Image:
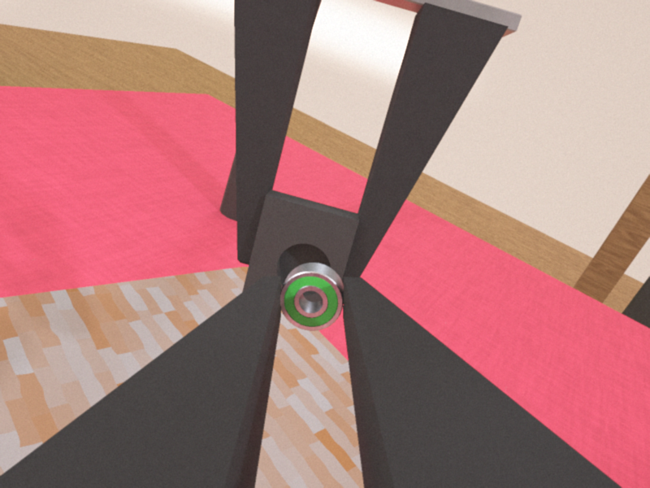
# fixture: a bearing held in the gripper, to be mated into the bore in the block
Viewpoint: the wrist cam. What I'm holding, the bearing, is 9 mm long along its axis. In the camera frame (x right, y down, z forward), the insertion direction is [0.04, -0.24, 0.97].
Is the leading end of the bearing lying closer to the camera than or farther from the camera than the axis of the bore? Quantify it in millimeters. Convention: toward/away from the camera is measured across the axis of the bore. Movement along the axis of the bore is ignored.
1.9 mm closer
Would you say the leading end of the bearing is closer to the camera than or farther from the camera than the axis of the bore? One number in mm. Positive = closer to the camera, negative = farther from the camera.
+1.9
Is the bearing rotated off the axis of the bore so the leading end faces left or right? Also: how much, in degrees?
2° right
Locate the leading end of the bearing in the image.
(313, 291)
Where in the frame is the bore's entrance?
(303, 269)
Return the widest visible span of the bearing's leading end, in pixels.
61
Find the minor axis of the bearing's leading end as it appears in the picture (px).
56
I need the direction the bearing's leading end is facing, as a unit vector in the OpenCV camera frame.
[0.08, -0.28, 0.96]
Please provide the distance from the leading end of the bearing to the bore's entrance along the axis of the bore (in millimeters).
27.9
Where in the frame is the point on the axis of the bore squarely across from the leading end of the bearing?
(297, 293)
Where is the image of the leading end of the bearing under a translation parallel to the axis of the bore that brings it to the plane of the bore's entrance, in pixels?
(317, 268)
